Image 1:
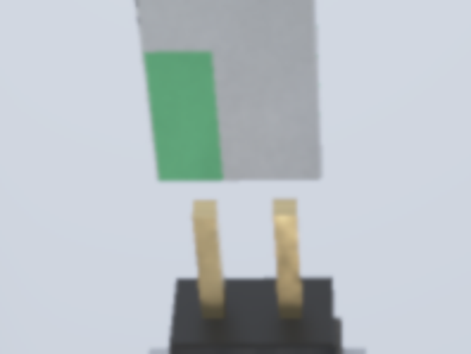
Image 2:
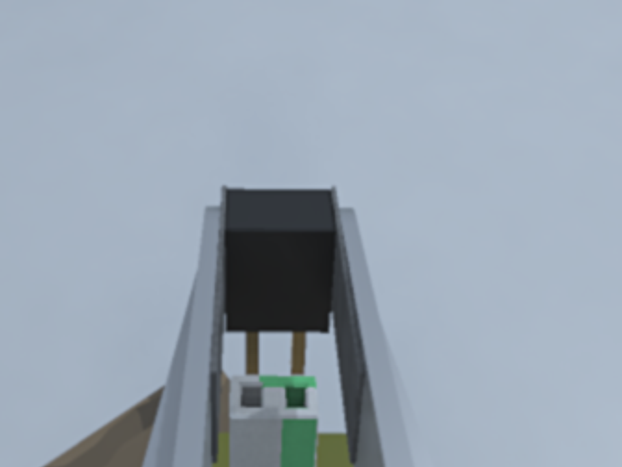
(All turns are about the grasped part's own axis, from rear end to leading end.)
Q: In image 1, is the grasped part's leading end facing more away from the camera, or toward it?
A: toward

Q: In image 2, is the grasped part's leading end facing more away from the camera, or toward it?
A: away
